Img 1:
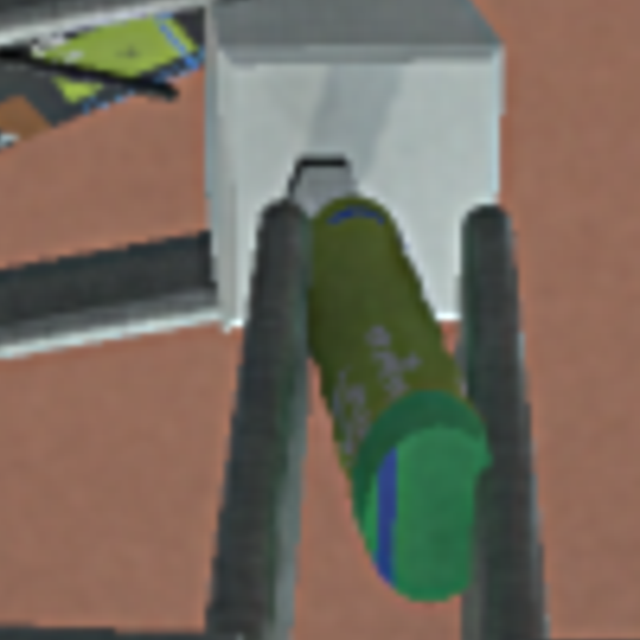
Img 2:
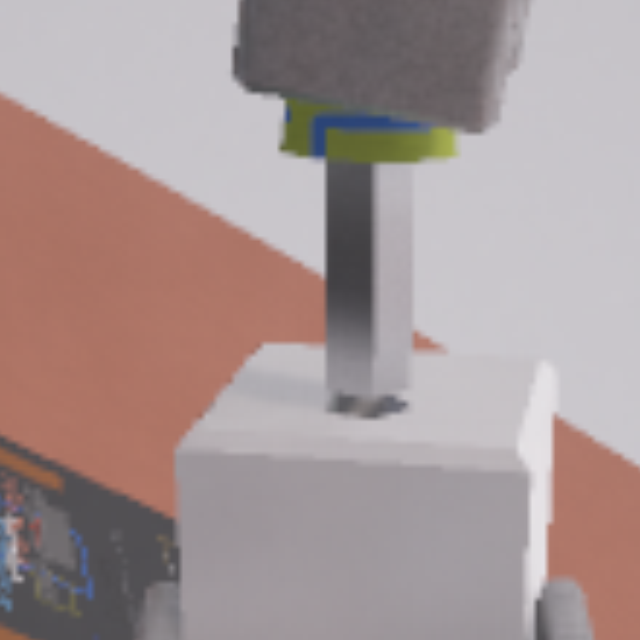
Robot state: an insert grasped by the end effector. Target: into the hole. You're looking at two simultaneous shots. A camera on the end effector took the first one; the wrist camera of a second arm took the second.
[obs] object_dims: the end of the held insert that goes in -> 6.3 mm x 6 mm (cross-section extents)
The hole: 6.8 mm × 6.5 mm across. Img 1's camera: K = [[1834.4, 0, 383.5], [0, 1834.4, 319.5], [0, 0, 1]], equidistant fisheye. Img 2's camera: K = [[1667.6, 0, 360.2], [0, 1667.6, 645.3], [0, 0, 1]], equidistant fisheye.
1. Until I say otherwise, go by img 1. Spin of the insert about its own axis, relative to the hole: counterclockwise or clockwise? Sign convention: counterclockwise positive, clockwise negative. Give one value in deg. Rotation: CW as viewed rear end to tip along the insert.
0
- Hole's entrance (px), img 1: [321, 189]
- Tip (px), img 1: [324, 195]
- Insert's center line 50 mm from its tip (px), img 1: [419, 474]
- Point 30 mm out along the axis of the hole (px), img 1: [365, 330]
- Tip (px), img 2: [367, 386]
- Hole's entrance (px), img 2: [365, 404]
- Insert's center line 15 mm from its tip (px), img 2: [368, 189]
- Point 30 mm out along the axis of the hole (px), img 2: [368, 2]
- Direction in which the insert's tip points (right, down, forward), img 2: [-0.01, 0.90, 0.45]
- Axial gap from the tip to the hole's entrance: 1.4 mm
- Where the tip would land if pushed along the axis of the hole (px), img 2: [367, 404]
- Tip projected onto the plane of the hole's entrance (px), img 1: [322, 190]

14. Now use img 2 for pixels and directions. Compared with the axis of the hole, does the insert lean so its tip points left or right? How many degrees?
0 degrees

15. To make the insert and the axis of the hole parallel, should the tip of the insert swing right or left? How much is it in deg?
0 degrees
